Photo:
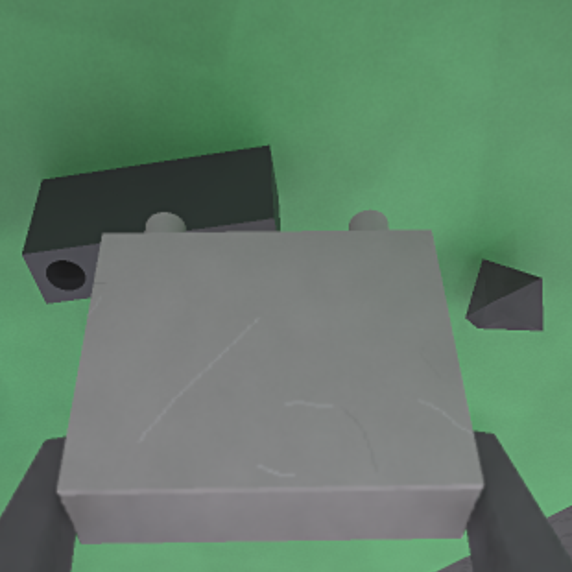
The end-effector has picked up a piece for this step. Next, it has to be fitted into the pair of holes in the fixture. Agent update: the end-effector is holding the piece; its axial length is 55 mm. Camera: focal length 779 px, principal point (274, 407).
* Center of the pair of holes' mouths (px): (154, 263)
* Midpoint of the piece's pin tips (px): (267, 224)
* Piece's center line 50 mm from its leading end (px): (270, 485)
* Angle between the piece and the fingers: 0 degrees
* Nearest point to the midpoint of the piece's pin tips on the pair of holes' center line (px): (153, 282)
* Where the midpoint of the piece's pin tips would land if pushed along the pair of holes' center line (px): (266, 205)
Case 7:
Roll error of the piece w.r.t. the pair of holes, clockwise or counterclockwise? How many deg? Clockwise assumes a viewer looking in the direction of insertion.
Clockwise, 8 degrees
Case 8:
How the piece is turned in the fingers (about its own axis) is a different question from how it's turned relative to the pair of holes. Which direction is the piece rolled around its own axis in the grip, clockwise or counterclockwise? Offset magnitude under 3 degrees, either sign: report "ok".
ok
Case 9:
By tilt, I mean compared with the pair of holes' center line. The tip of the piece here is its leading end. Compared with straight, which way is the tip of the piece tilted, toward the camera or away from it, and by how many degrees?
Toward the camera, 3°
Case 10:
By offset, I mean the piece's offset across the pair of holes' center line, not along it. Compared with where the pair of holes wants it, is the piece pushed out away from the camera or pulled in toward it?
Pulled in
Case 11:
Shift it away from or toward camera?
Away
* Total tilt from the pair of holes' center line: 3 degrees
